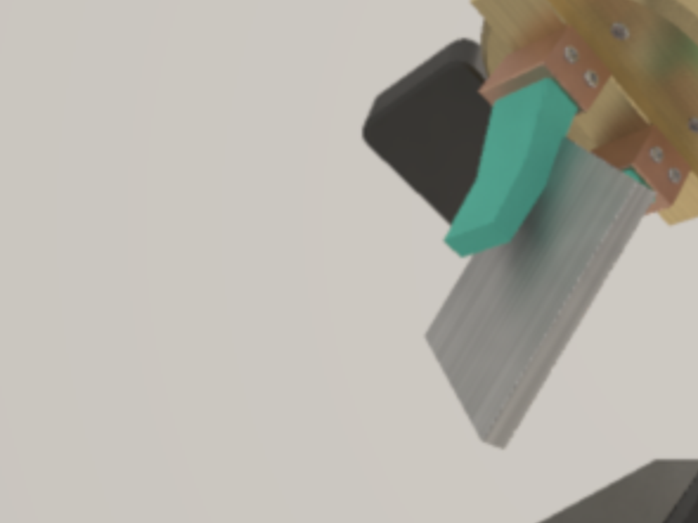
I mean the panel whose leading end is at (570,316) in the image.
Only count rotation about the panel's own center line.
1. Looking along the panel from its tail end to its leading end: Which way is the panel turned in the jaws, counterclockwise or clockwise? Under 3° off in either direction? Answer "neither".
clockwise

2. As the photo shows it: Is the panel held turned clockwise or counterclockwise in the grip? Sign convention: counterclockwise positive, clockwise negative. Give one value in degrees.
+18

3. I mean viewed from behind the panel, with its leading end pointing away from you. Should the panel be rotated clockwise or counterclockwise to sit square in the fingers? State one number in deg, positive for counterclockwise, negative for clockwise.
+18

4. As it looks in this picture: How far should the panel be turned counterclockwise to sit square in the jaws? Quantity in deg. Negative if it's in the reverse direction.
-18
